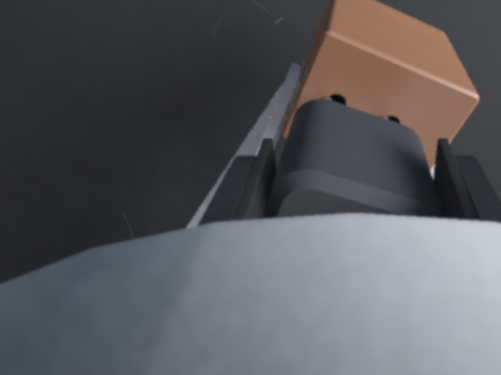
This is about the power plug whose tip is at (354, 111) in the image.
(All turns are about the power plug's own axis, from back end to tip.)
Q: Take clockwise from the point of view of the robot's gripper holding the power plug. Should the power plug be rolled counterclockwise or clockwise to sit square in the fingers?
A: Counterclockwise
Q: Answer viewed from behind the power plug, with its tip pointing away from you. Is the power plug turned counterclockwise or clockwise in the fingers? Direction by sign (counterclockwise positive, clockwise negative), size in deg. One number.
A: -21
